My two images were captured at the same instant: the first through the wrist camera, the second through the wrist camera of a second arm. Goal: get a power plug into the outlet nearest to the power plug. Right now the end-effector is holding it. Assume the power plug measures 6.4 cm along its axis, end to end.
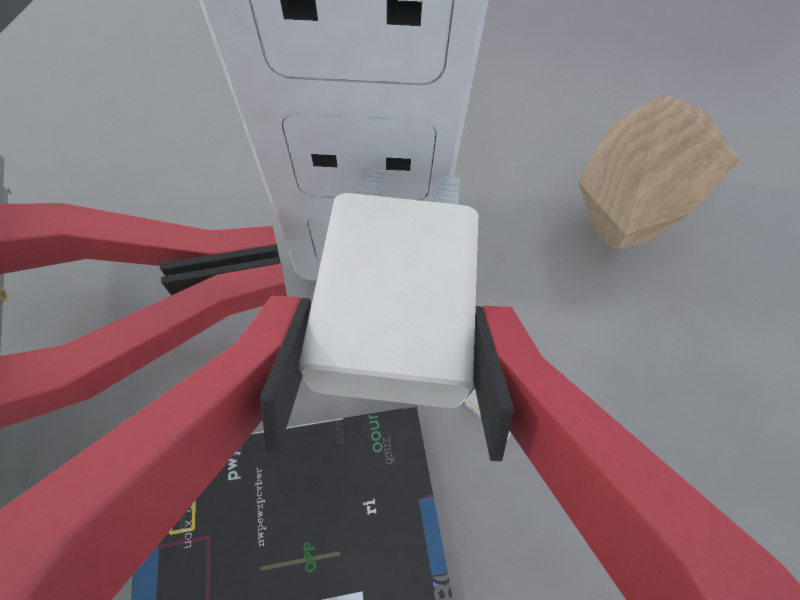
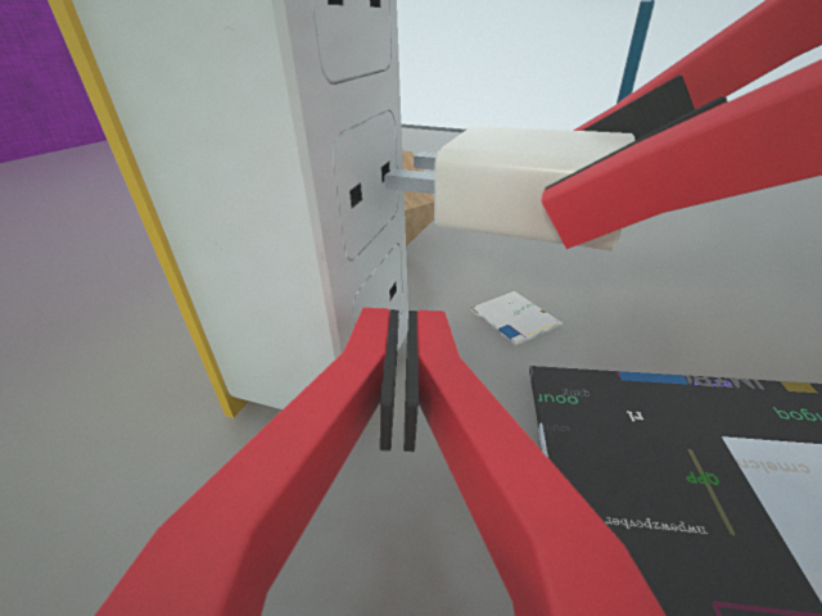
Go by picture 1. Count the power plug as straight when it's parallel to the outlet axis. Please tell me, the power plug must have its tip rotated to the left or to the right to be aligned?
To the left.
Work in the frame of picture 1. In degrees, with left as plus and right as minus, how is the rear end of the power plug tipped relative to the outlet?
+4°
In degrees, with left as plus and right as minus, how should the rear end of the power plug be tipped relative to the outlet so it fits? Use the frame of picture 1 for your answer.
-4°
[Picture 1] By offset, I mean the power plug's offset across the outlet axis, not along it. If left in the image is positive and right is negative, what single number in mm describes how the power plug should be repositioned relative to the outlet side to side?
+14.8 mm
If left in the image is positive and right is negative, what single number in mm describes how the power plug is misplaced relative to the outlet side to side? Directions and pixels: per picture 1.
-14.8 mm
